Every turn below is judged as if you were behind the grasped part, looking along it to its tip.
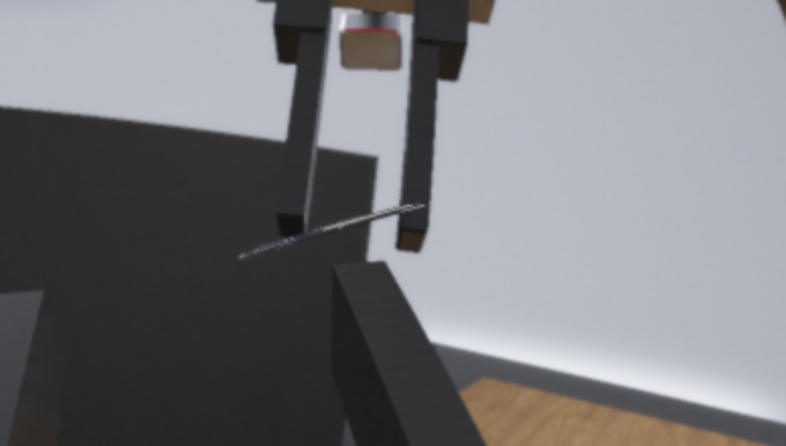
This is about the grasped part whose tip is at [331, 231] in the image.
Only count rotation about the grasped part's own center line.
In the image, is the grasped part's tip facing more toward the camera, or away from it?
Toward

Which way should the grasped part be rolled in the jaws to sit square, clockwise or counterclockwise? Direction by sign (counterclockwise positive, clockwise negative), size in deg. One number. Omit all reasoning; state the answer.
22

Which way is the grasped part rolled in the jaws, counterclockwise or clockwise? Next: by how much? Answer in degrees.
Clockwise, 22 degrees
